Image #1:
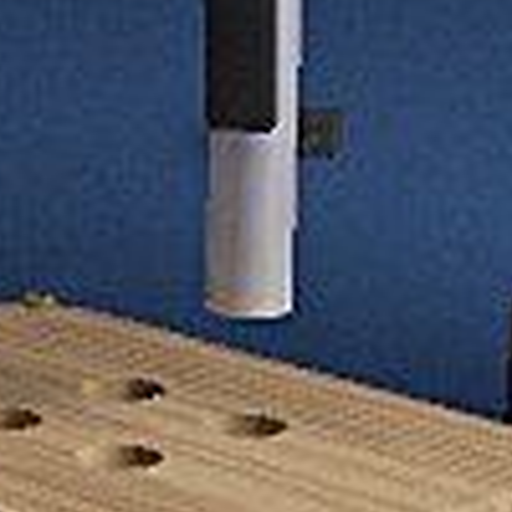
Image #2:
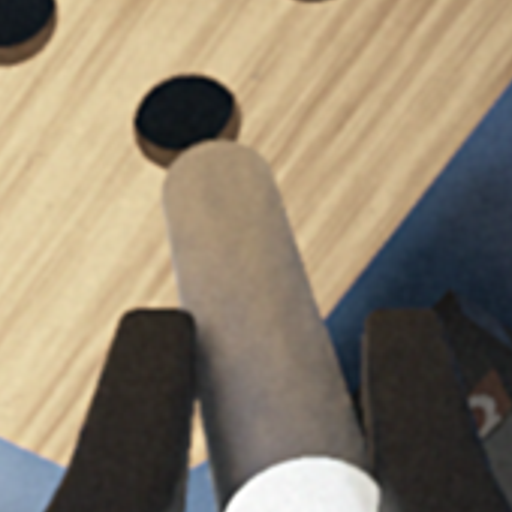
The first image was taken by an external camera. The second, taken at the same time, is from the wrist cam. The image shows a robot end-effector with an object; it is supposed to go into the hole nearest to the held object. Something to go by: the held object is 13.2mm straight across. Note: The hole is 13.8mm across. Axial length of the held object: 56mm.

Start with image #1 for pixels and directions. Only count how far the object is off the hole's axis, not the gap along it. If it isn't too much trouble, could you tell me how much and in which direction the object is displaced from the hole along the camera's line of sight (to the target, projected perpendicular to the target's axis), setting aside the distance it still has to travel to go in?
1.3 mm away from the camera
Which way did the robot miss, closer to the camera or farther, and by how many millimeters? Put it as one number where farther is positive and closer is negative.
+1.3 mm
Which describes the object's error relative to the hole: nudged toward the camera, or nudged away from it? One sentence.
It's nudged away from the camera.
